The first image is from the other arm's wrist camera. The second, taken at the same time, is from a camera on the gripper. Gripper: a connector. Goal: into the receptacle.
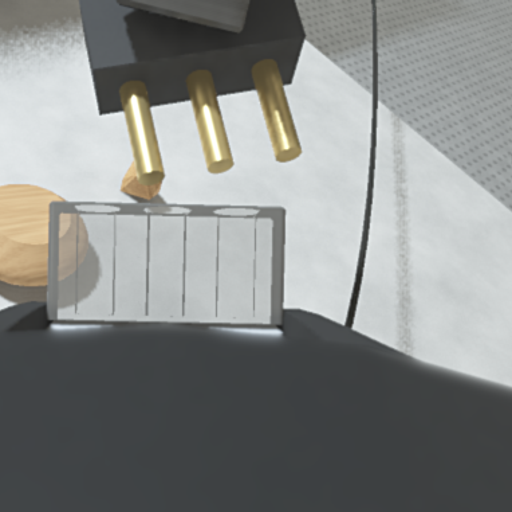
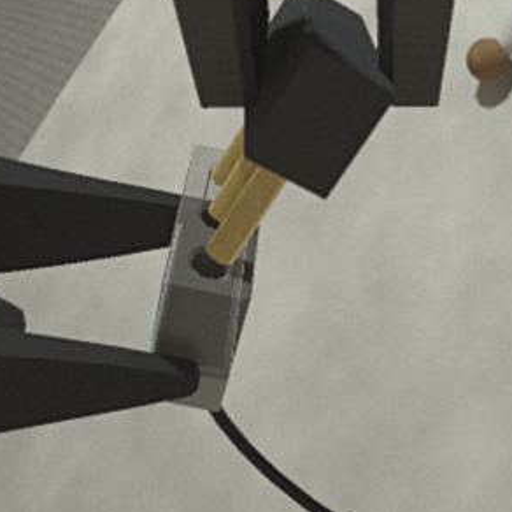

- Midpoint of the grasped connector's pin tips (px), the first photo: x=220, y=166
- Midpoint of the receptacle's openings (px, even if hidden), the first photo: x=167, y=210
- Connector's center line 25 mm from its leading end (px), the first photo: x=190, y=46
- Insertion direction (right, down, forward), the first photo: [-0.02, 1.00, 0.01]
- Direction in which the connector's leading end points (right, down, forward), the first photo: [0.19, 0.94, -0.29]
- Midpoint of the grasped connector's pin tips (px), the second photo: x=221, y=215
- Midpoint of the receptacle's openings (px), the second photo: x=219, y=215
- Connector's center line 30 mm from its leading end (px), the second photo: x=320, y=61
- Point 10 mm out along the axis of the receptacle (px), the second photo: x=230, y=170
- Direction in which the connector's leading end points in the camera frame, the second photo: [-0.55, 0.80, 0.23]
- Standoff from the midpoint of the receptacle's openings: 7.7 mm
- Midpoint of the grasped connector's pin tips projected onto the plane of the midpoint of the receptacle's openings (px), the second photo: x=212, y=249
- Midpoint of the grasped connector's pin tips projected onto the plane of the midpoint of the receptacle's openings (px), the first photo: x=219, y=211
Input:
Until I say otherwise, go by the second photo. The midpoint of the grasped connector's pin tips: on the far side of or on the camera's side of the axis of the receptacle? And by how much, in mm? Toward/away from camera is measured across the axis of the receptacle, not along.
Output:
Camera's side, 9.0 mm
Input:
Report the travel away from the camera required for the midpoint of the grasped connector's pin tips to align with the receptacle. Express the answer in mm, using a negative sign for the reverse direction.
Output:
9.0
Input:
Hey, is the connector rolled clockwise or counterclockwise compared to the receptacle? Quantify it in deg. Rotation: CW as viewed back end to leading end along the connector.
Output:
Counterclockwise, 1.3 degrees
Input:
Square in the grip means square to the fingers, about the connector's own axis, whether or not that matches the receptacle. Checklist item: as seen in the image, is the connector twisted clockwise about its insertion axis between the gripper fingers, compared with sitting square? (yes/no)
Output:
No
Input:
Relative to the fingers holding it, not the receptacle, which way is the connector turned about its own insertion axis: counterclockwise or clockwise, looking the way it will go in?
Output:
Counterclockwise
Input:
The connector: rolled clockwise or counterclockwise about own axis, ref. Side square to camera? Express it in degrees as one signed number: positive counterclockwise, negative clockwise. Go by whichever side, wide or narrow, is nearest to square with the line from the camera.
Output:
14.2
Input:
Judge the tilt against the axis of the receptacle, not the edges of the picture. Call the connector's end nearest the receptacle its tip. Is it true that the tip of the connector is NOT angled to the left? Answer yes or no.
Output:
no
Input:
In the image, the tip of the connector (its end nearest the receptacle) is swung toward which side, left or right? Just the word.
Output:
left
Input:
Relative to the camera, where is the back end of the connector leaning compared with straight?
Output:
Away from the camera
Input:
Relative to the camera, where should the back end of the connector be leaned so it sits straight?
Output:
Toward the camera
